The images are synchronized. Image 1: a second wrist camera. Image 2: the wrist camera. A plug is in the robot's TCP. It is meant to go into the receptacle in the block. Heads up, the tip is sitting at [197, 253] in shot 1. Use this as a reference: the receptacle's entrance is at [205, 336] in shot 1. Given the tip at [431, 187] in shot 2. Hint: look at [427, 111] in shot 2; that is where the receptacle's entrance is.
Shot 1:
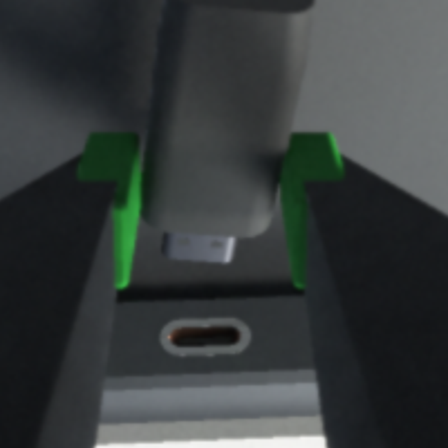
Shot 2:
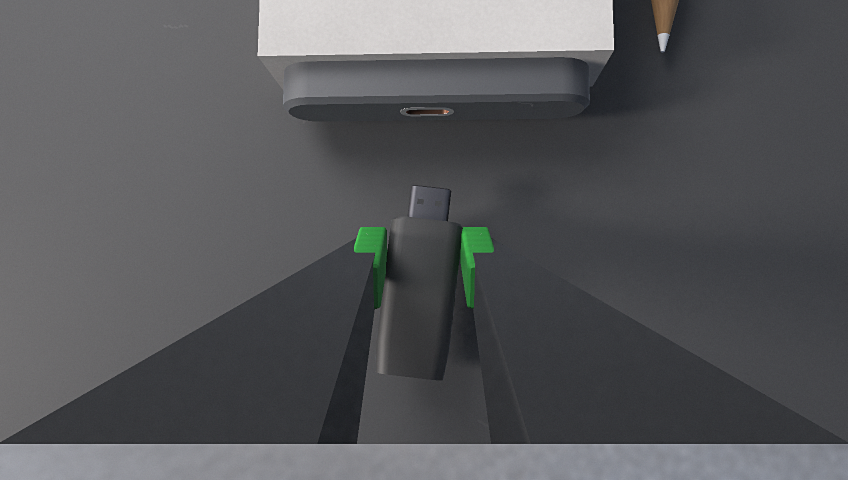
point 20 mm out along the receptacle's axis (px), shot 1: [205, 230]
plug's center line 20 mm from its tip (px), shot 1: [218, 128]
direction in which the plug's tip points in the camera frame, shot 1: [-0.12, 0.70, 0.71]
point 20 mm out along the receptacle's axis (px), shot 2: [426, 206]
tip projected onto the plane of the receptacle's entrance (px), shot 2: [431, 111]
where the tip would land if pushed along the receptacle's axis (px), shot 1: [198, 337]

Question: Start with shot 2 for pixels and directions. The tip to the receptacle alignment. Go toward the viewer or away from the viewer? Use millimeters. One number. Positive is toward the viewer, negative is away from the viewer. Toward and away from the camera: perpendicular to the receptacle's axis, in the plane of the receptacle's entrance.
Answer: -0.1

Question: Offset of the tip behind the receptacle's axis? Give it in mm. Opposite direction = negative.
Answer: -0.1

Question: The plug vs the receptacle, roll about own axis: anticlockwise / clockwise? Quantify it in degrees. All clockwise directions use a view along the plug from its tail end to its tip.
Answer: 3 degrees clockwise

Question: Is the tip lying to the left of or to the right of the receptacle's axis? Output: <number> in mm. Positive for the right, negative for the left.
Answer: 0.9

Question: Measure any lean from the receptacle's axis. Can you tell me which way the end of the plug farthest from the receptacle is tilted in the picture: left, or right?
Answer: Left

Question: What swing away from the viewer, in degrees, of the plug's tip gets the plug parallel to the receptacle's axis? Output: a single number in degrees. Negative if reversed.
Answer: 0
